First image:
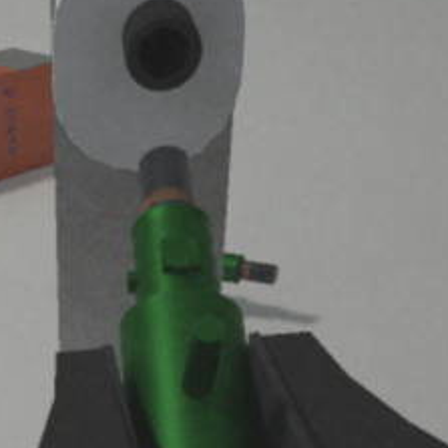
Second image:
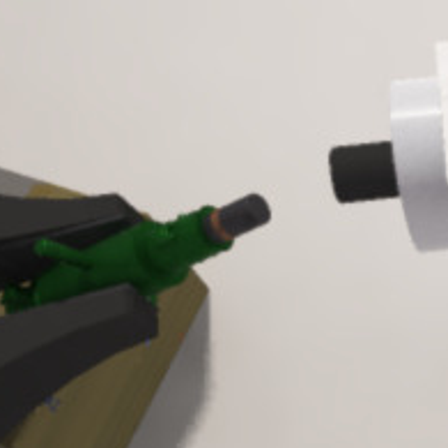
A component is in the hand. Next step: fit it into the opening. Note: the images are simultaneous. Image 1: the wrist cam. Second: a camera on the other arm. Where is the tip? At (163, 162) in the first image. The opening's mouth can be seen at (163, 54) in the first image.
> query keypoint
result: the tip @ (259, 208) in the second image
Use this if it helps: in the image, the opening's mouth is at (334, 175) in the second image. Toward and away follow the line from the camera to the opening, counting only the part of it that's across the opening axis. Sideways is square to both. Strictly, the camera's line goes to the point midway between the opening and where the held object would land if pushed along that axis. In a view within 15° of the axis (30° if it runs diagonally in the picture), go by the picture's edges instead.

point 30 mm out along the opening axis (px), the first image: (187, 137)
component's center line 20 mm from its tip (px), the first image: (180, 321)
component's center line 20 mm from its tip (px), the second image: (163, 252)
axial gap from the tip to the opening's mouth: 13.0 mm
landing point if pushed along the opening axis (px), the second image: (346, 198)
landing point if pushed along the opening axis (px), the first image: (156, 125)
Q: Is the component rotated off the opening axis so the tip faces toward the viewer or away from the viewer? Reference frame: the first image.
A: toward
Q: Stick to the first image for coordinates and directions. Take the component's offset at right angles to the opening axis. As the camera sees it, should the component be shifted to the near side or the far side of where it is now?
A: the near side
